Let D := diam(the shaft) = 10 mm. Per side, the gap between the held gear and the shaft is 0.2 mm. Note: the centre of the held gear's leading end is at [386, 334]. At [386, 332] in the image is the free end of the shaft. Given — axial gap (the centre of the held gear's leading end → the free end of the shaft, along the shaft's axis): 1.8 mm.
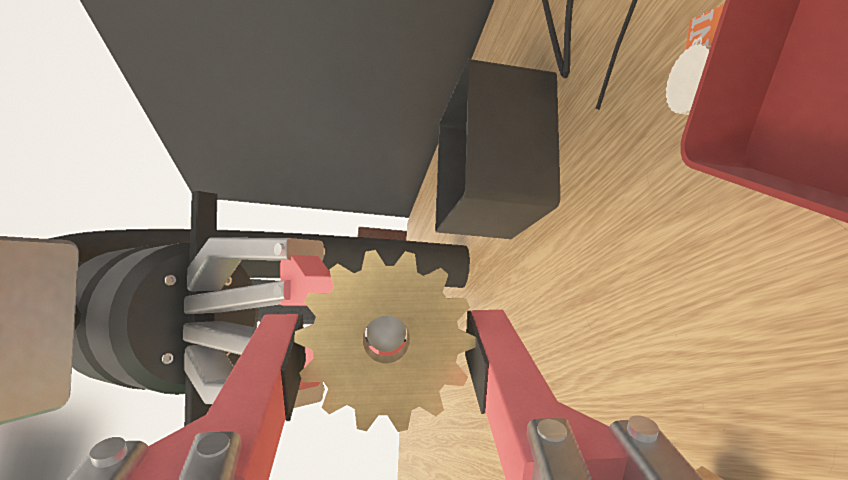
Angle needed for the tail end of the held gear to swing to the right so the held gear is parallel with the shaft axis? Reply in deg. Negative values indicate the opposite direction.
0
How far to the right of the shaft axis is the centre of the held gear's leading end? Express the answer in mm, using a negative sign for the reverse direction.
0.0
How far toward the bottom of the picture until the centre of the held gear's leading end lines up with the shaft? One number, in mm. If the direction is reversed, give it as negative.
-0.4
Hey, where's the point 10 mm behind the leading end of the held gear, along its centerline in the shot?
[386, 338]
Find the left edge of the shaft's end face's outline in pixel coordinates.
[366, 332]
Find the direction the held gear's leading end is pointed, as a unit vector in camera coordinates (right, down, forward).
[-0.08, 0.11, 0.99]
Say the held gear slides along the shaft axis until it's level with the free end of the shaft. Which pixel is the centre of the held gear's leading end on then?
[386, 333]
